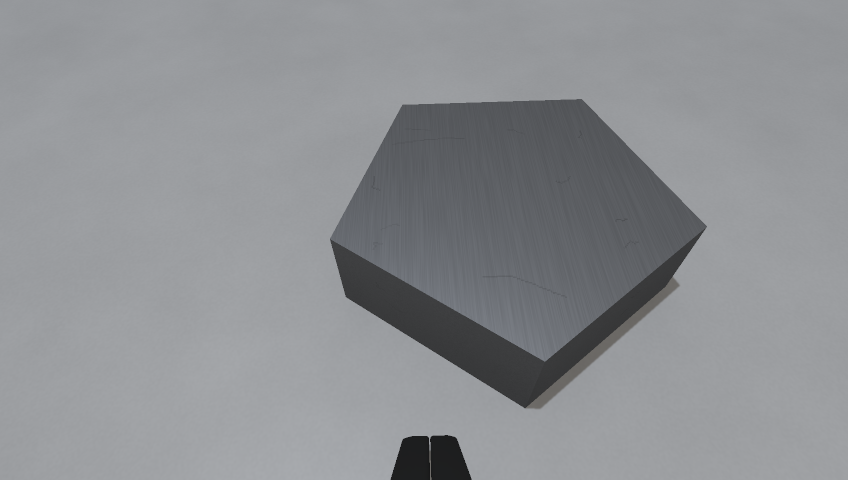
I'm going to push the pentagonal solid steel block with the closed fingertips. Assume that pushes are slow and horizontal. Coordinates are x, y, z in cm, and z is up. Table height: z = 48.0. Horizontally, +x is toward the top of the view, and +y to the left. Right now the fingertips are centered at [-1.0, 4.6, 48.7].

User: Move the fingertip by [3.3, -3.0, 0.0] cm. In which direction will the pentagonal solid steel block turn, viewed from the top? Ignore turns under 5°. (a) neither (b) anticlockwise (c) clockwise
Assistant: b
